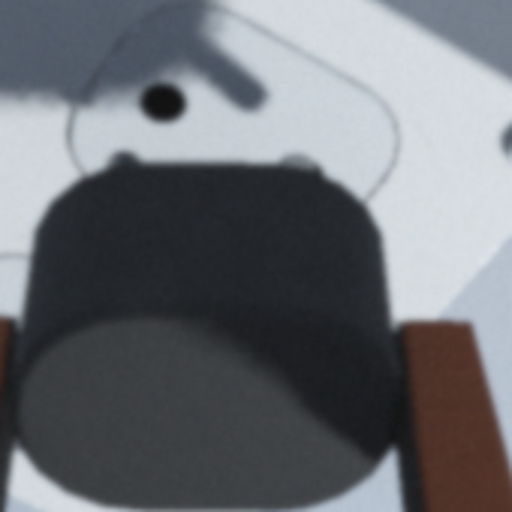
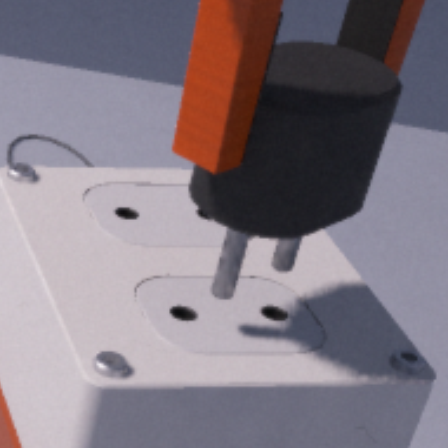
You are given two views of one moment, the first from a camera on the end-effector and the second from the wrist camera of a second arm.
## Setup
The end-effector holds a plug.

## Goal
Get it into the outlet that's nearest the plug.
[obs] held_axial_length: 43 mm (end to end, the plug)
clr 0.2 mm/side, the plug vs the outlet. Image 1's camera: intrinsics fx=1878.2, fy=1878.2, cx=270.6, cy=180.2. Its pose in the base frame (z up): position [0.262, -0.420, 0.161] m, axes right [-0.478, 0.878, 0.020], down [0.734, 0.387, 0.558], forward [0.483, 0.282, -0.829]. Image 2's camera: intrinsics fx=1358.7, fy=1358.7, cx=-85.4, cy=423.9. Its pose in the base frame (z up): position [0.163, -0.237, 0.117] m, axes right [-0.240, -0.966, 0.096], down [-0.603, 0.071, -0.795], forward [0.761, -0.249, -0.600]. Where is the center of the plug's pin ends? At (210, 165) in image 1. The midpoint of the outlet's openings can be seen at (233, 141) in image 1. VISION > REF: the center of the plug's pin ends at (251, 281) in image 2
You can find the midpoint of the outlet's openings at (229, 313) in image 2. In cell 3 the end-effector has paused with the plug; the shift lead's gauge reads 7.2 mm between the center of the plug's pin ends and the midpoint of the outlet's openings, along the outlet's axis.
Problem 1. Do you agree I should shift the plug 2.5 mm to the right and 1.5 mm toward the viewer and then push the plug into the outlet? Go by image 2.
Not yet. That move goes the wrong way. Turn the plug 32 degrees clockwise, as seen from its back end. Move the plug 2.5 mm to the left and 1.5 mm toward the viewer. Then slide it straight in.
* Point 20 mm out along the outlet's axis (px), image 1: (233, 243)
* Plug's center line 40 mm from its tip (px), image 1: (206, 400)
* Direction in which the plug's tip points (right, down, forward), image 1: [-0.02, -0.56, 0.83]
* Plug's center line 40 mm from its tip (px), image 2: (308, 87)
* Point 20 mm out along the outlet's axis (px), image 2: (254, 223)
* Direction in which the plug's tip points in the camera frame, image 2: [-0.10, 0.79, 0.60]
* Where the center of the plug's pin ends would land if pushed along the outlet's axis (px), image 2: (242, 312)
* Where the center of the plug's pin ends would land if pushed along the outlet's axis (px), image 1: (210, 130)
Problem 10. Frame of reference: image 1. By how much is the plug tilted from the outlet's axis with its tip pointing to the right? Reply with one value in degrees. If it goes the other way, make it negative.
0
